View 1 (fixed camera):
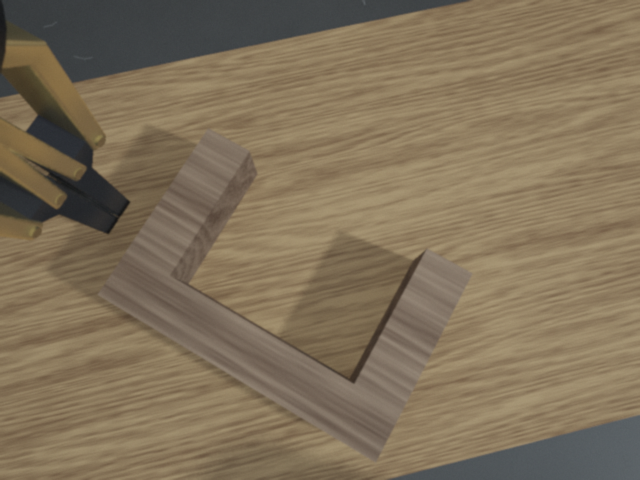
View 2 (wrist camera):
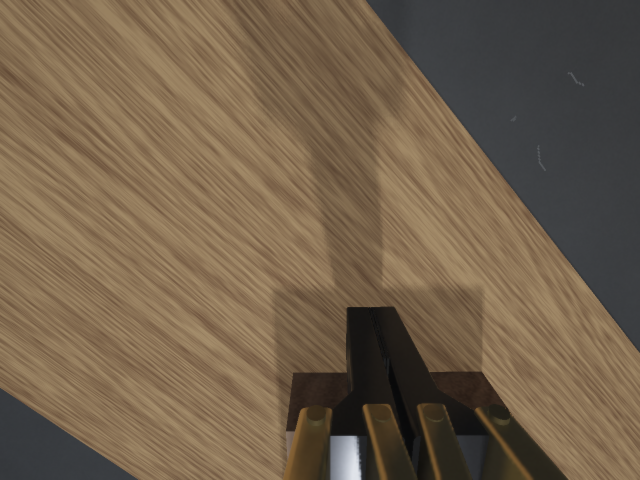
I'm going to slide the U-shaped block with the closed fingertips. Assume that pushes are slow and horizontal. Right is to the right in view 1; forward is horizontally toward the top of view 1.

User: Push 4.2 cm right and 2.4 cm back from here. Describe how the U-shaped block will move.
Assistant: It slides along with almost no turn.
